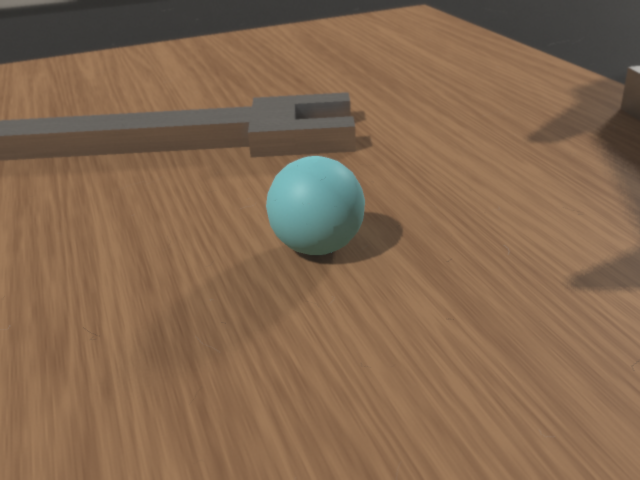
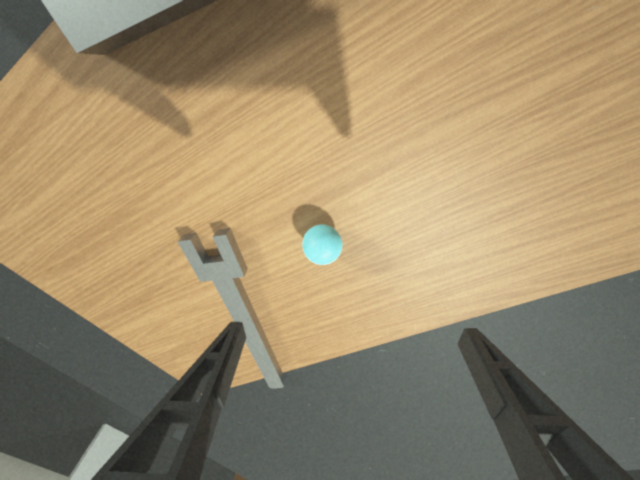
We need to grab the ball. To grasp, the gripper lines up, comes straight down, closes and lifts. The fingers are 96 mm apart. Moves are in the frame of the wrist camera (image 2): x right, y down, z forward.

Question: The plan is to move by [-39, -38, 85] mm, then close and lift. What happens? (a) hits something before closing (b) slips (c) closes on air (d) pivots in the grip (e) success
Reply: e
